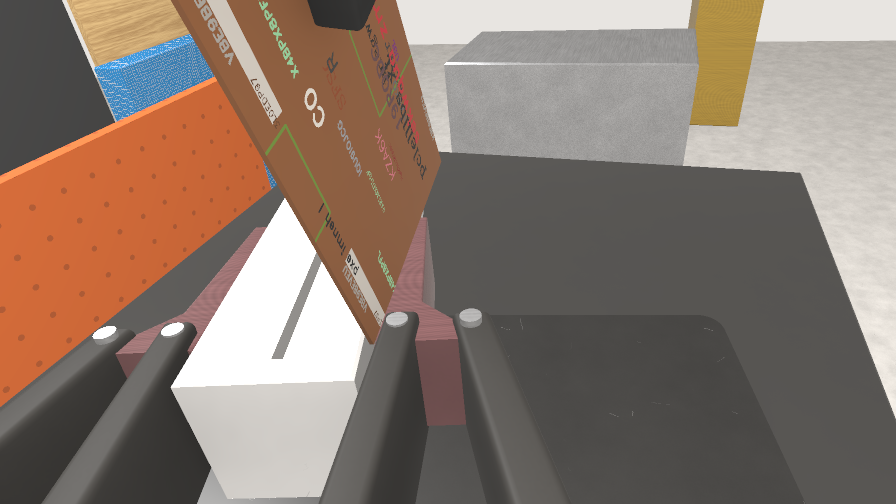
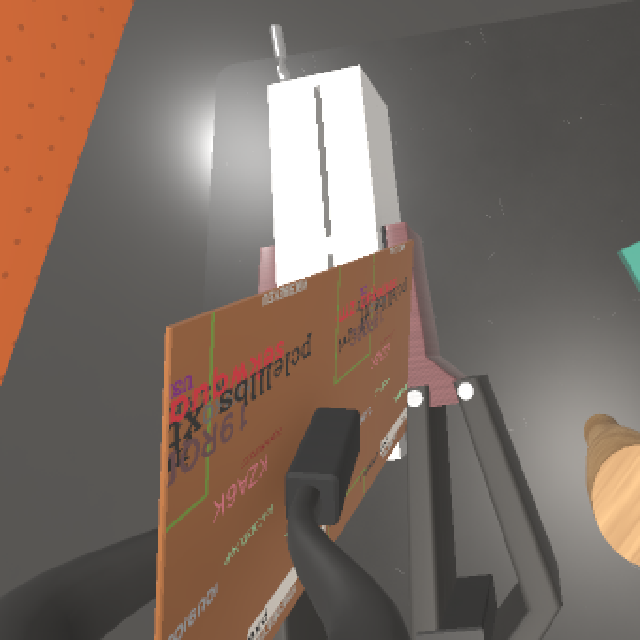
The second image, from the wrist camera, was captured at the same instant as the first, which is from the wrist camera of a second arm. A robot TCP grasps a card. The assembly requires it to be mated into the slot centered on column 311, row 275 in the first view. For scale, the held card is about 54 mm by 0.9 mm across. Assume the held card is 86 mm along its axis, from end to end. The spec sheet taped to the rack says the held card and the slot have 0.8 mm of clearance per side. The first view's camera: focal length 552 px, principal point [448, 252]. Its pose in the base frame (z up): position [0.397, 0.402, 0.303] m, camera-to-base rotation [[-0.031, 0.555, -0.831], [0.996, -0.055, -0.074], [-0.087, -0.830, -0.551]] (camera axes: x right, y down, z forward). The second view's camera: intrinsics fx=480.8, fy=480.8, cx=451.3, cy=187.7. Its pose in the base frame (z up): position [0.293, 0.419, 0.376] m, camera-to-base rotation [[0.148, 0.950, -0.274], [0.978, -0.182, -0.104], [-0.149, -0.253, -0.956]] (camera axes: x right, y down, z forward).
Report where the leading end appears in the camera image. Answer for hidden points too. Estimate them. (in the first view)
[410, 241]
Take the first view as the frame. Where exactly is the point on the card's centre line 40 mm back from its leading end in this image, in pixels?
[349, 81]
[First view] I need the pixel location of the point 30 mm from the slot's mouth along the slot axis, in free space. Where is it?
[279, 156]
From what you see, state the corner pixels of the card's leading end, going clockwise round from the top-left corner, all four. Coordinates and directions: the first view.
[436, 165], [440, 165], [376, 339], [372, 338]
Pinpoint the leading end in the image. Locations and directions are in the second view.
[408, 335]
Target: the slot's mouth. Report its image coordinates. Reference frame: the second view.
[336, 343]
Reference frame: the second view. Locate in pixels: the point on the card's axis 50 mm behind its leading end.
[322, 419]
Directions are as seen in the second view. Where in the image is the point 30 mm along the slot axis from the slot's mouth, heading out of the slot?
[289, 349]
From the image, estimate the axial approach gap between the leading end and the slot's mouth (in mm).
8 mm
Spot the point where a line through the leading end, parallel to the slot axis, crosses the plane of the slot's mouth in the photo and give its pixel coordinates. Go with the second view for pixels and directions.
[415, 334]
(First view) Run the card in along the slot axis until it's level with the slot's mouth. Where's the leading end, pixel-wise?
[415, 271]
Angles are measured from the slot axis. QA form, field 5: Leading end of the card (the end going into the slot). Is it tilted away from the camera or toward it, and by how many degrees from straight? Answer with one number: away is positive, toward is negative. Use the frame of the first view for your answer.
12°
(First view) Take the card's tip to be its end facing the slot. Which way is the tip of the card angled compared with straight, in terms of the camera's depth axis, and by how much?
Away from the camera, 12°
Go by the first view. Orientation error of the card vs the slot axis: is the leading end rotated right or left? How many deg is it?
Right, 10 degrees
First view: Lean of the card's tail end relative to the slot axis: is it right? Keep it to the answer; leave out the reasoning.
No
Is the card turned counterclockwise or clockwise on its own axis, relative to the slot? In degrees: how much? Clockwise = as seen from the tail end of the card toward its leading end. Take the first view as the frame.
Clockwise, 14 degrees
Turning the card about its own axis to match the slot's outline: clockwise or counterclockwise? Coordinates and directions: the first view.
Counterclockwise
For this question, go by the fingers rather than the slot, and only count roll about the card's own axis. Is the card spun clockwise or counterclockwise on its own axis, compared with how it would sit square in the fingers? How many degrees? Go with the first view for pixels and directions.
0 degrees
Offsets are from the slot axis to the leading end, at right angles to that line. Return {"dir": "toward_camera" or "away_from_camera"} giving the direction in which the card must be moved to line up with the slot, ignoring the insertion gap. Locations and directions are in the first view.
{"dir": "away_from_camera"}
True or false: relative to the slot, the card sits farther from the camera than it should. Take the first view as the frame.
False
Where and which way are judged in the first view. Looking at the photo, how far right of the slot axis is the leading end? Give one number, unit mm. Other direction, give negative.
+23
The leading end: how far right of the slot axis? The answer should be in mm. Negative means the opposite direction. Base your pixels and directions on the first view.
+23
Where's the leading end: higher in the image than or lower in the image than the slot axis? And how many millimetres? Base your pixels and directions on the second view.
0 mm
